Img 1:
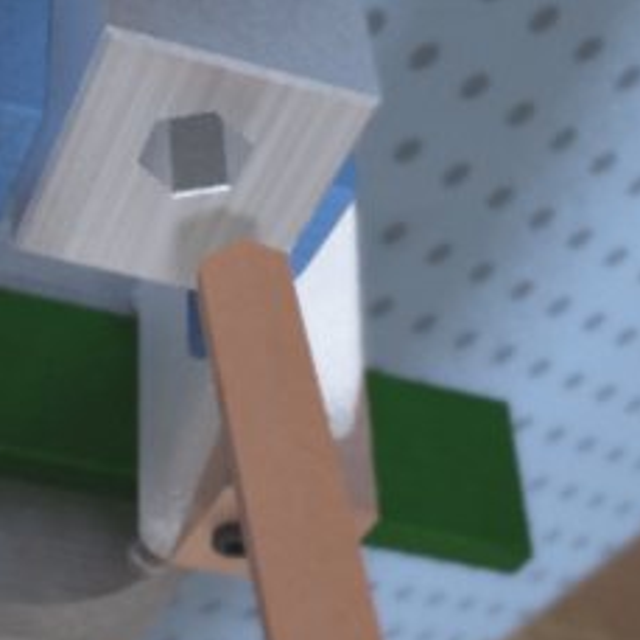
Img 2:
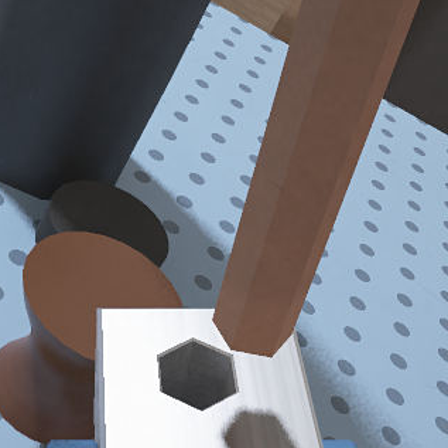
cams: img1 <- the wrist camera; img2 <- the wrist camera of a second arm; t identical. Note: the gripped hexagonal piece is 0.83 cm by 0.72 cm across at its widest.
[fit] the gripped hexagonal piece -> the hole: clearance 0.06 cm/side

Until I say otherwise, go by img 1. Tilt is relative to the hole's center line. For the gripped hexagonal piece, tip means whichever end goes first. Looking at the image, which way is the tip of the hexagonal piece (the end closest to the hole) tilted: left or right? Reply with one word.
left
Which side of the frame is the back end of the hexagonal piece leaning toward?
Right
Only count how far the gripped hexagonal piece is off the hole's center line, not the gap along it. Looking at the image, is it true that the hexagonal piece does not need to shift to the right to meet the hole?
Yes
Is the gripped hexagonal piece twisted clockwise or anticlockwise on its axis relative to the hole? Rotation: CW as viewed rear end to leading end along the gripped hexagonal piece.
anticlockwise
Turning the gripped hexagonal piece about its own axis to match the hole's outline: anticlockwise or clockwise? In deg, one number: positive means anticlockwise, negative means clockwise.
-20
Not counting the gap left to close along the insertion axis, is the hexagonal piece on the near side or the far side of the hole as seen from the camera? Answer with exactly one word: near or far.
far
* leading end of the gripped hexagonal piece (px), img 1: (241, 274)
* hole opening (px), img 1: (193, 155)
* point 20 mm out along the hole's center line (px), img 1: (206, 333)
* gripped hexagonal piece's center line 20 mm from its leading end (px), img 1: (284, 470)
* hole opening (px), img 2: (197, 373)
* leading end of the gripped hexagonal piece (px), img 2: (251, 327)
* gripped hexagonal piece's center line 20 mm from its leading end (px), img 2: (301, 177)
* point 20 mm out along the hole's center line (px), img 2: (217, 252)
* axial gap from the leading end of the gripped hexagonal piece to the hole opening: 10.8 mm
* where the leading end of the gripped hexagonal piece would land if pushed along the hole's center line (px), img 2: (237, 387)
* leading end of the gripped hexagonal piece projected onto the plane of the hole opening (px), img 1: (232, 184)
